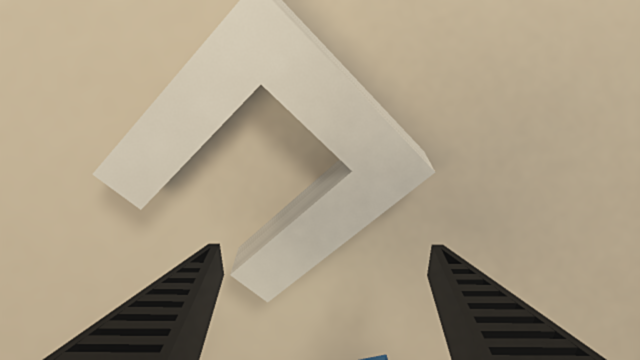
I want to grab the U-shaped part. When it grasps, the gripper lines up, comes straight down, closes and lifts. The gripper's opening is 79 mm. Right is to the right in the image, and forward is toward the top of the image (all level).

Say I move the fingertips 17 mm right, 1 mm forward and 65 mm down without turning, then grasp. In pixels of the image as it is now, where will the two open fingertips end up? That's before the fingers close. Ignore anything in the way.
[281, 178] and [433, 179]

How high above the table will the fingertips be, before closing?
4 mm

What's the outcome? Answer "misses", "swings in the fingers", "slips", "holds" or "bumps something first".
holds
